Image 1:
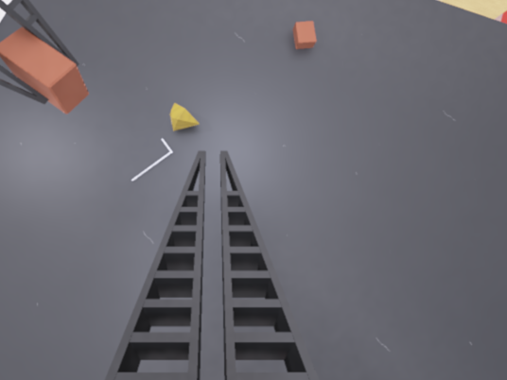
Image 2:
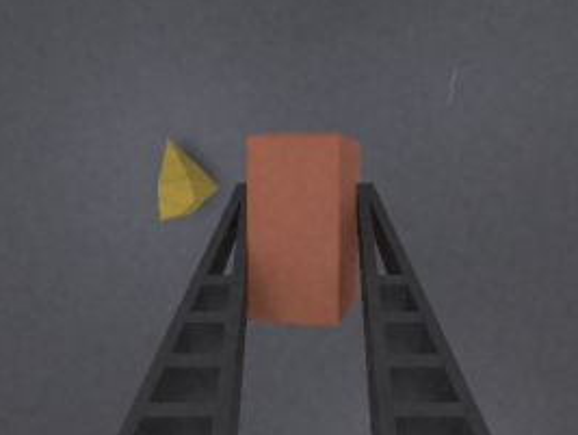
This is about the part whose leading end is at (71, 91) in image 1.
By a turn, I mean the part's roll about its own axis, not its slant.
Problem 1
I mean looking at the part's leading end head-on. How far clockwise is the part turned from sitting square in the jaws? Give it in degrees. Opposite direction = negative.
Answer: 12.7
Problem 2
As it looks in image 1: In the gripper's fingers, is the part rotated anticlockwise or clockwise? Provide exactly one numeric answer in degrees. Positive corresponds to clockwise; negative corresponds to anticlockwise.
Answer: 12.7
